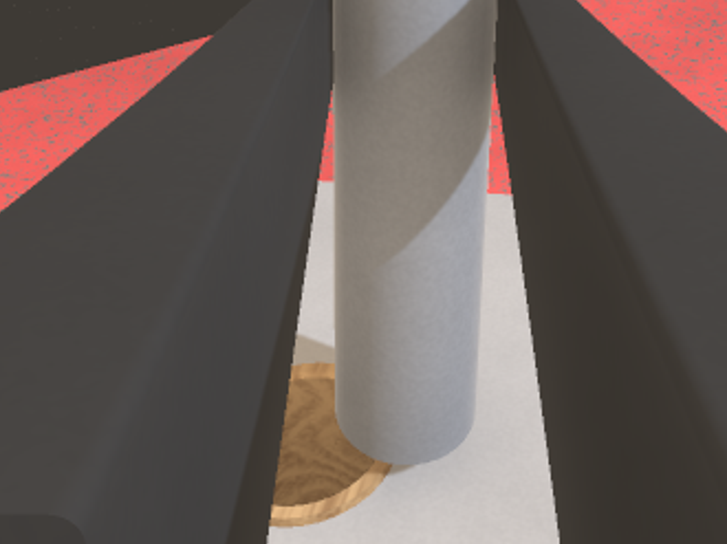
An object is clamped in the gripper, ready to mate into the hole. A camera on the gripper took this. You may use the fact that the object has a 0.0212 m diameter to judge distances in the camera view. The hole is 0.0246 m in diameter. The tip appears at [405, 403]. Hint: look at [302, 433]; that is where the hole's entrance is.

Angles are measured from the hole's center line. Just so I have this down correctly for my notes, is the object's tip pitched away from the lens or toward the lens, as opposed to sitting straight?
Away
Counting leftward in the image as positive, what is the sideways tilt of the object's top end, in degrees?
-6°
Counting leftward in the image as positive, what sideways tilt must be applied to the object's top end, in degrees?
6°
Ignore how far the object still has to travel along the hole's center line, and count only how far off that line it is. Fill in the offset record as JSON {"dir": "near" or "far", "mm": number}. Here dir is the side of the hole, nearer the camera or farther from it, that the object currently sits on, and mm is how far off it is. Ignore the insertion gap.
{"dir": "near", "mm": 3}
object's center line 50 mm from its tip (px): [412, 116]
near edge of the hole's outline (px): [306, 500]
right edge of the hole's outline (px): [381, 418]
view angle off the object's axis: 44°
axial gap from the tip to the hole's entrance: 4 mm
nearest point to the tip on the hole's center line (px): [298, 410]
